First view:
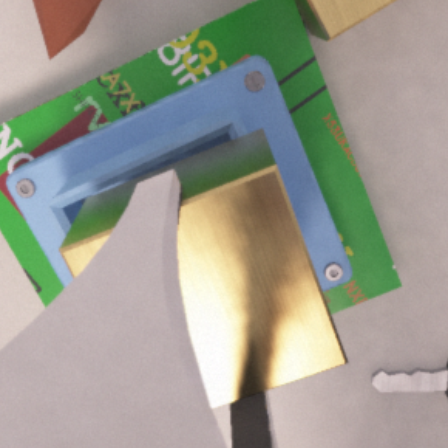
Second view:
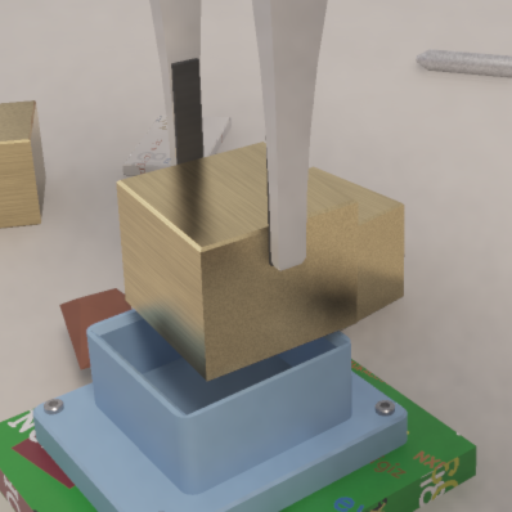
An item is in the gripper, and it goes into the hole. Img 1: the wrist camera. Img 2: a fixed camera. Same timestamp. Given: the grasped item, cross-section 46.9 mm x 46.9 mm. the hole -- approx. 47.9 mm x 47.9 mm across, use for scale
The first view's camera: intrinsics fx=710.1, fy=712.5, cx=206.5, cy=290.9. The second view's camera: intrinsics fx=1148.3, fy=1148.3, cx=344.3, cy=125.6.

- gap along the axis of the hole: 4 mm
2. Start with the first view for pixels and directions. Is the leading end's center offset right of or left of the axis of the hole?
right
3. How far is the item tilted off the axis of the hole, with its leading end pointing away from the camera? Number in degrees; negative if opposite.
-1
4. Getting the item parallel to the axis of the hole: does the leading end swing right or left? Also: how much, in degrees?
1° right
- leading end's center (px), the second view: (239, 314)
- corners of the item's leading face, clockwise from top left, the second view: (129, 303), (265, 257), (352, 325), (208, 381)
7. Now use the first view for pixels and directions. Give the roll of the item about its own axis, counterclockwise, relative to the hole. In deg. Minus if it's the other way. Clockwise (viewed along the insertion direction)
-3
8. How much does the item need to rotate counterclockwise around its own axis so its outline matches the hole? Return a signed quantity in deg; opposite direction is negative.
3
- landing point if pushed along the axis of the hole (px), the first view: (208, 241)
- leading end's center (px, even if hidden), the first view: (208, 246)
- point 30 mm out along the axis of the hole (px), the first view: (175, 298)
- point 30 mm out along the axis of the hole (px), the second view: (210, 239)
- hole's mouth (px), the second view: (217, 335)
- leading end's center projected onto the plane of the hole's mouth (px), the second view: (240, 325)
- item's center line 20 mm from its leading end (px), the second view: (237, 251)
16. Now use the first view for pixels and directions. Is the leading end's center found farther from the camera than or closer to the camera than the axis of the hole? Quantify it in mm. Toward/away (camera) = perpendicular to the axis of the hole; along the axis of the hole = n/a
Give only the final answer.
4 mm closer
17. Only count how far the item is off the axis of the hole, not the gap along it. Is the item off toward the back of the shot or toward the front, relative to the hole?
Toward the front
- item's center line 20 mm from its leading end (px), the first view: (208, 275)
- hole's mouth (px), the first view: (182, 253)
